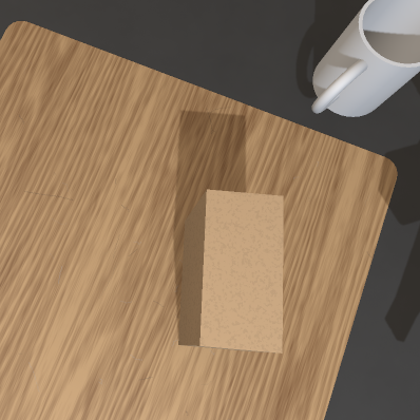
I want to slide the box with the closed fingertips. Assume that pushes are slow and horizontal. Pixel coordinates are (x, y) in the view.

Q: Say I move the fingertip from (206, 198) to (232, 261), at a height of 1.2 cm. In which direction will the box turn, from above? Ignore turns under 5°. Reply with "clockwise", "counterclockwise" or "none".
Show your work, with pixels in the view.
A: In the view, it goes mostly down.
The center of mass is at (226, 277). Projected to the push's height, it's at (216, 282).
The push's line passes right of the center of mass.
Pushing down, right of the center of mass, turns it clockwise.
Answer: clockwise
